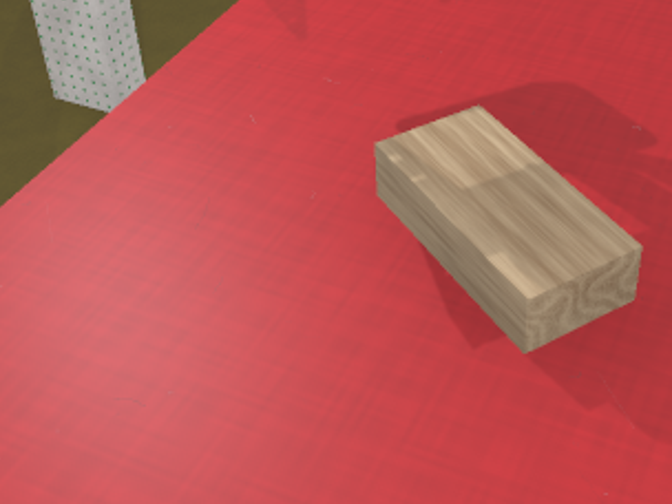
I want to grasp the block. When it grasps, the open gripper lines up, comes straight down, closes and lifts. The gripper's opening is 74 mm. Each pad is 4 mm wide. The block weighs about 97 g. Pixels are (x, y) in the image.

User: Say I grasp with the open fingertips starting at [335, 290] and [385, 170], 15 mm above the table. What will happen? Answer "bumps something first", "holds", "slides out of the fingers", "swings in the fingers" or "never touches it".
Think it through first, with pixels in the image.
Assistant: Way in: a finger hits the block at [380, 145].
Answer: bumps something first
